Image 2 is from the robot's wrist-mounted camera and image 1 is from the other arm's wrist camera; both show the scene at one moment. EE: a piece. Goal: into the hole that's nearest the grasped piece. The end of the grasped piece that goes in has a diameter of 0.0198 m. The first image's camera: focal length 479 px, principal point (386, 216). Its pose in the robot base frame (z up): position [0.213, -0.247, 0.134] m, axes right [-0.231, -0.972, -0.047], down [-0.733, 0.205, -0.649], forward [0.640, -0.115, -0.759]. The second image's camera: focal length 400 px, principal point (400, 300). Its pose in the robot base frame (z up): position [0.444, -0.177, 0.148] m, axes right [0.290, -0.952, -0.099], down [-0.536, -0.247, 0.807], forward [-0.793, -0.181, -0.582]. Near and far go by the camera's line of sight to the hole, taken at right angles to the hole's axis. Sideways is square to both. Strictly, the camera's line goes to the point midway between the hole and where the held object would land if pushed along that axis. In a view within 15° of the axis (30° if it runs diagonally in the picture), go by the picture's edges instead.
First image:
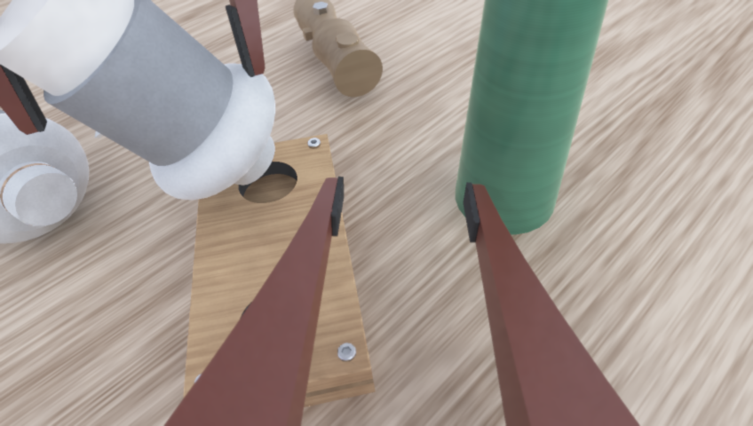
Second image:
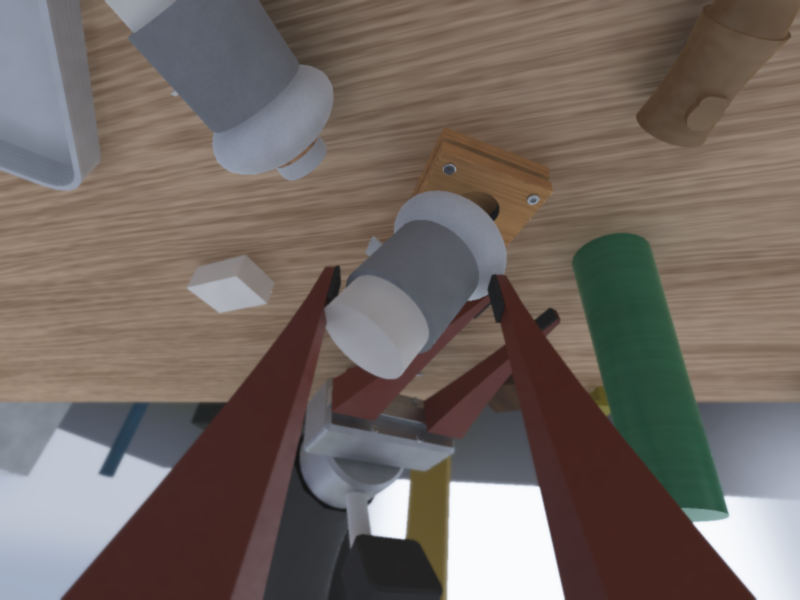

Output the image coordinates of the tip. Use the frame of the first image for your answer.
(253, 160)
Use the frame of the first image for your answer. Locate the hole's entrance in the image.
(267, 181)
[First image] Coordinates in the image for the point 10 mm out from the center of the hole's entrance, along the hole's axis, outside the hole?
(261, 160)
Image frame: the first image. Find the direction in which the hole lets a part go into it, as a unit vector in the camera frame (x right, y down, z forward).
[0.05, 0.65, 0.76]
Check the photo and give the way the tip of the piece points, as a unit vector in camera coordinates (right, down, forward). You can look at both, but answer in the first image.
[0.50, 0.42, 0.76]
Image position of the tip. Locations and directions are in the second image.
(469, 224)
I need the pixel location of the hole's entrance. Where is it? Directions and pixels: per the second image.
(474, 211)
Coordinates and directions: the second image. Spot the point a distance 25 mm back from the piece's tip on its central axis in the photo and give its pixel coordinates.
(438, 259)
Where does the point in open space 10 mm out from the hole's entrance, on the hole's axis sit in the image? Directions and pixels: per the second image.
(474, 227)
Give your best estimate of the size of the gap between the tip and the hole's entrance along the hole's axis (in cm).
0.99
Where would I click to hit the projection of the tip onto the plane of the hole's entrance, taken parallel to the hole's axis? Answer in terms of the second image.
(469, 207)
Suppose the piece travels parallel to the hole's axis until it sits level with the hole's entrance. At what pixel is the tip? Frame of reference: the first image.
(260, 180)
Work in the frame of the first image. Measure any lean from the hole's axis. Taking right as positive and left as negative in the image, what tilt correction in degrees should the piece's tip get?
-29°
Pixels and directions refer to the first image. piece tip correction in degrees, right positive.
-29
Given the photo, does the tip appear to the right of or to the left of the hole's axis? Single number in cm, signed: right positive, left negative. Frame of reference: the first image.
-0.24
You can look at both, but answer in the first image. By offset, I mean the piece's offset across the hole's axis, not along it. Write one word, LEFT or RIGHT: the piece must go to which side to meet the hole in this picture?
RIGHT
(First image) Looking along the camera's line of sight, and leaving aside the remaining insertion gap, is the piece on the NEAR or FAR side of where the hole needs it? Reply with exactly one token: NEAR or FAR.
FAR
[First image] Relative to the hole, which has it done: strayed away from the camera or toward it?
away
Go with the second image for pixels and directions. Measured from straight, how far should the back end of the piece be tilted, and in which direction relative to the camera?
10°, away from the camera
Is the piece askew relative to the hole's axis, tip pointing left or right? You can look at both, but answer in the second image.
right
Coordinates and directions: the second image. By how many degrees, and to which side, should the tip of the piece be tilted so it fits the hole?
28° to the left
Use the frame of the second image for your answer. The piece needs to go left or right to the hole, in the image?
Right
